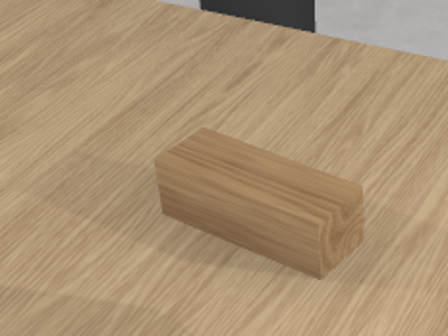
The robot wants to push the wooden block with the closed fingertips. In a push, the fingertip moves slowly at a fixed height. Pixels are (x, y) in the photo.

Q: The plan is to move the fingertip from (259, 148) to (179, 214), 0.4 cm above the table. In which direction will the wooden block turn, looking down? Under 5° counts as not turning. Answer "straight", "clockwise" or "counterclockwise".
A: counterclockwise

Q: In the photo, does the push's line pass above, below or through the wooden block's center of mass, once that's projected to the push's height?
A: Above it

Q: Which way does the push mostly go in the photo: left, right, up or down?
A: left
